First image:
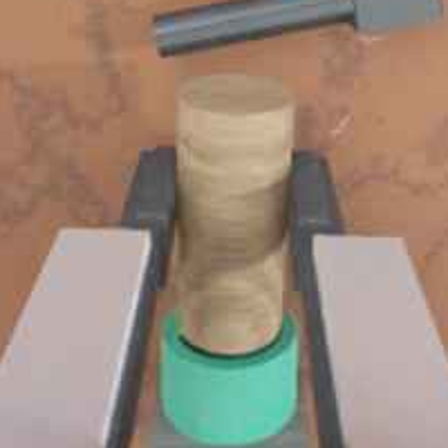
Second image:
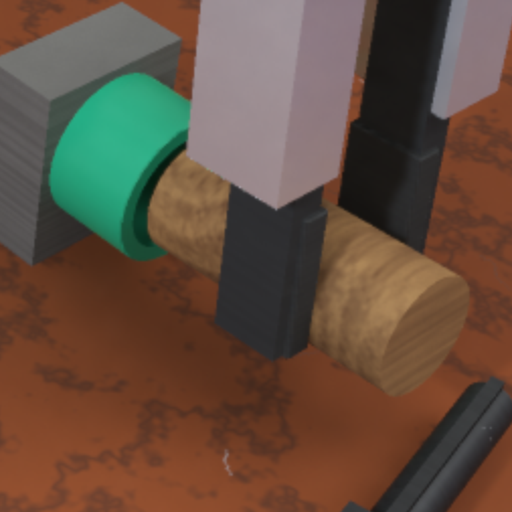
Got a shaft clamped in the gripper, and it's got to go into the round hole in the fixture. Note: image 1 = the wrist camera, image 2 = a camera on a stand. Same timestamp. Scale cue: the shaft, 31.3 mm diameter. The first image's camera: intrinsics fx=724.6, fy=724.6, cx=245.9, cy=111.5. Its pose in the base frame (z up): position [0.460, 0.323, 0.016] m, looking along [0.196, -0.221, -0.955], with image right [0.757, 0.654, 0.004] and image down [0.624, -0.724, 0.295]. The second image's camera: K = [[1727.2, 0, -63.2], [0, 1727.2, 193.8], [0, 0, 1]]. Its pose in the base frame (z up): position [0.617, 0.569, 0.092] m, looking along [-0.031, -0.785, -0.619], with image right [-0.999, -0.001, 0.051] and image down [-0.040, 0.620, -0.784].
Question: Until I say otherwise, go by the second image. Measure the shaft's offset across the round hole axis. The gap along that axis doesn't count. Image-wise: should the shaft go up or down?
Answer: Down
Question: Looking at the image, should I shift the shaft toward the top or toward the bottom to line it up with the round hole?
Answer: Shift it toward the bottom of the image.
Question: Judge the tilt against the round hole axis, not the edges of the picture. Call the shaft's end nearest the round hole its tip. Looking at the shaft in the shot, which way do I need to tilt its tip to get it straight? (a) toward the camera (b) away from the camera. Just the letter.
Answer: a
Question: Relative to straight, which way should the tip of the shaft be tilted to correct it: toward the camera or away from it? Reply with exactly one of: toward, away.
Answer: toward
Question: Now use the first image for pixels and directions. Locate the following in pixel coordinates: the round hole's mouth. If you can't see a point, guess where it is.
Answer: (229, 327)
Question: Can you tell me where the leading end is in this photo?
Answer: (229, 318)
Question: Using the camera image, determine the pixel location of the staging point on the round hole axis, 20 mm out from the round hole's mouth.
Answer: (229, 269)
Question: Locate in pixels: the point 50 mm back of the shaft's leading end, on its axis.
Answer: (233, 171)
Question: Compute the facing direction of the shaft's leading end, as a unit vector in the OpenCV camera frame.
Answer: [-0.03, 0.93, 0.37]
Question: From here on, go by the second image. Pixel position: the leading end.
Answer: (191, 194)
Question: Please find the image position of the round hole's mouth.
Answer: (178, 192)
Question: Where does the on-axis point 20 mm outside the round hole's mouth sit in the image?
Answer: (236, 231)
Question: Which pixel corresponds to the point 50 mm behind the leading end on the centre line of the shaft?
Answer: (345, 287)
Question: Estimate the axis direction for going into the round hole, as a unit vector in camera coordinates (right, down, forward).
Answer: [-0.65, -0.50, 0.58]
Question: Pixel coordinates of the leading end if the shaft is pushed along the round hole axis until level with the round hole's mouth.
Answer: (179, 185)
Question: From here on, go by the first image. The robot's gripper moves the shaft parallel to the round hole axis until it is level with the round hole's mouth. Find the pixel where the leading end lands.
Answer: (229, 330)
